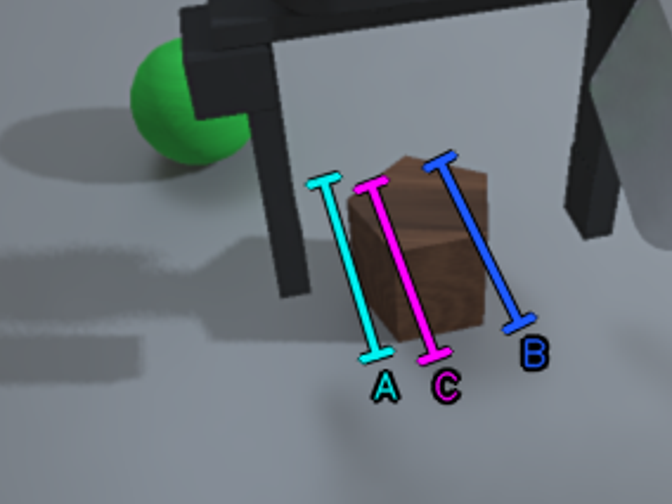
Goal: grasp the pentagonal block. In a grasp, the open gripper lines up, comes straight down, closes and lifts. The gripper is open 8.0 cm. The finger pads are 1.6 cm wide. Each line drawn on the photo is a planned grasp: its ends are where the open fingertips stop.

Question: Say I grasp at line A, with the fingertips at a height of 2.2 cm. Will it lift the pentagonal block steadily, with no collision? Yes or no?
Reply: No
